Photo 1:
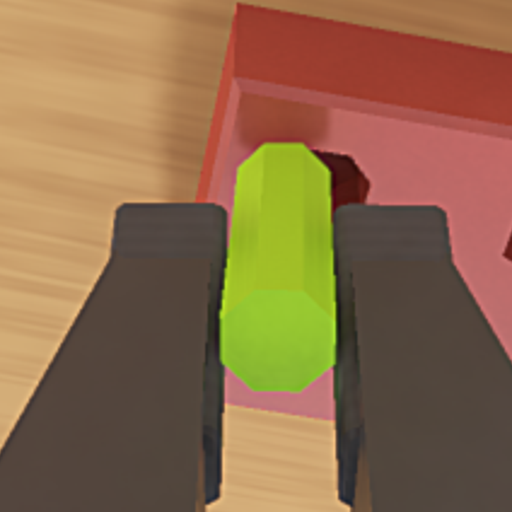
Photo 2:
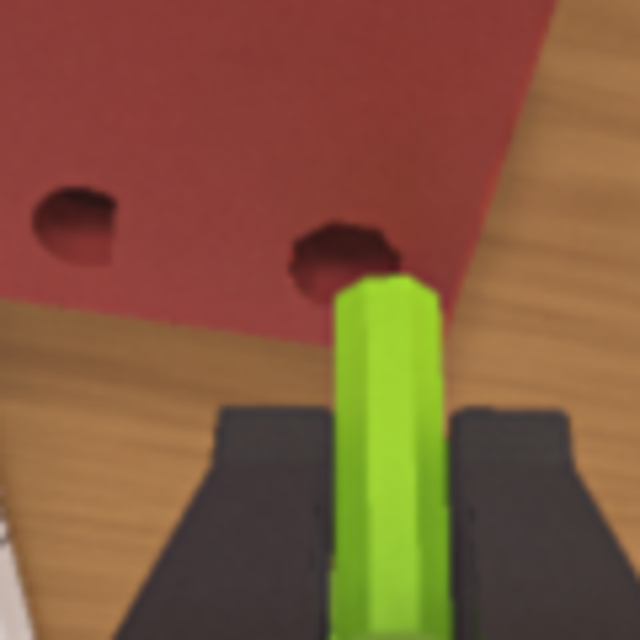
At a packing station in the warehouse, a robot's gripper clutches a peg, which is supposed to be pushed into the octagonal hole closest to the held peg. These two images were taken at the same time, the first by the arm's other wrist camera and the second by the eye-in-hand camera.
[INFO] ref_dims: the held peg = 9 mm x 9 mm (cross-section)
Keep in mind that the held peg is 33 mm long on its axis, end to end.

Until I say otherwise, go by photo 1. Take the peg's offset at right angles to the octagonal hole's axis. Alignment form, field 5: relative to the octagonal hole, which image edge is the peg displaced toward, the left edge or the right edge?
Left edge
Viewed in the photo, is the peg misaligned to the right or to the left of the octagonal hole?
Left
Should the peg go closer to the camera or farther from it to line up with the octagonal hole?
Farther
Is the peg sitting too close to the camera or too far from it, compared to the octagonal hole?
Too close
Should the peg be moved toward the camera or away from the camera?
away from the camera
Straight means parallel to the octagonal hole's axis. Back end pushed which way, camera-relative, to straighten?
Away from the camera.
